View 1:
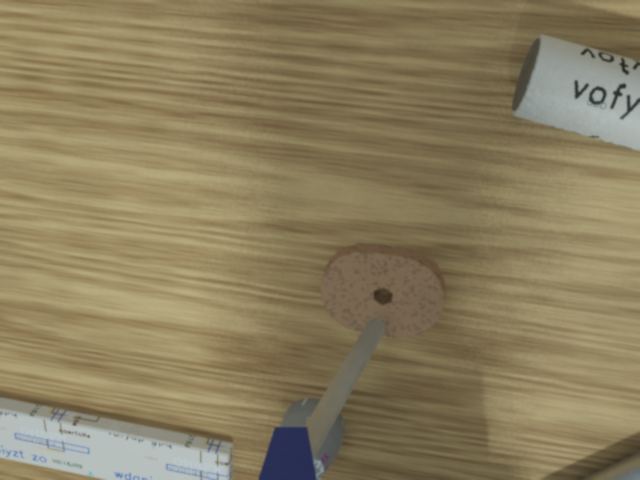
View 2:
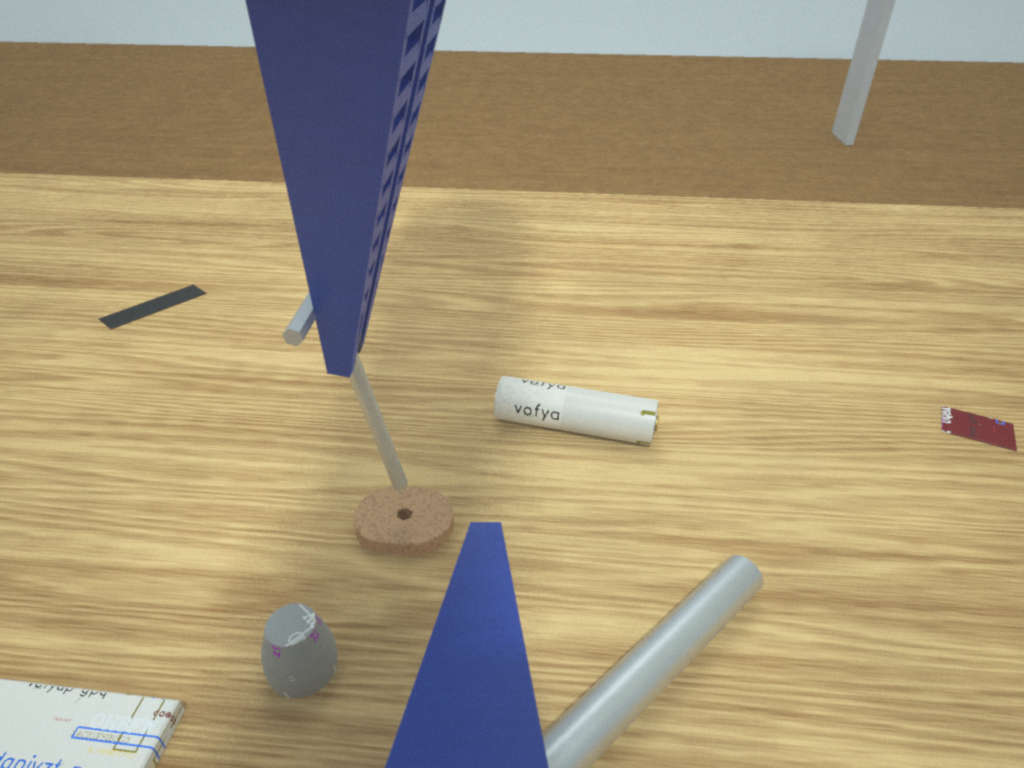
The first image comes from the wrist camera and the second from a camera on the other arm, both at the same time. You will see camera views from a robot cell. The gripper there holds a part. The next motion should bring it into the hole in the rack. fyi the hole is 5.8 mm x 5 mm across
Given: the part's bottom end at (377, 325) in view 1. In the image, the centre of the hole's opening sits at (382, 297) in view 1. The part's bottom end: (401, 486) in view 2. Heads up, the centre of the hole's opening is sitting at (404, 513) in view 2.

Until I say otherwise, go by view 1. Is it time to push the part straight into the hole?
No. Swing the part's tail end 11 deg right, pivoting on its tip. Roll it 3 deg clockwise, as seen from its tail end. Then guide it straight in.
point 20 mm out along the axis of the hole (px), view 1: (374, 340)
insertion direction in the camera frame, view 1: [0.19, -0.48, 0.86]
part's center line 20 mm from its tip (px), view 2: (383, 440)
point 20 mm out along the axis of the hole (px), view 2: (399, 471)
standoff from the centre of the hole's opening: 13.2 mm
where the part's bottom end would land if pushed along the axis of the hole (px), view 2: (404, 513)
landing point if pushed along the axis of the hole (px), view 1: (382, 297)
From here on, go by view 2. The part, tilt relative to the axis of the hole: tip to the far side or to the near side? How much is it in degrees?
near side, 4 deg
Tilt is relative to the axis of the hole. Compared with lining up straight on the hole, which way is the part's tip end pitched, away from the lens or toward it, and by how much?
Toward the lens, 4°
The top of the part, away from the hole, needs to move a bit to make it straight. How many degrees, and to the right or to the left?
11° to the right
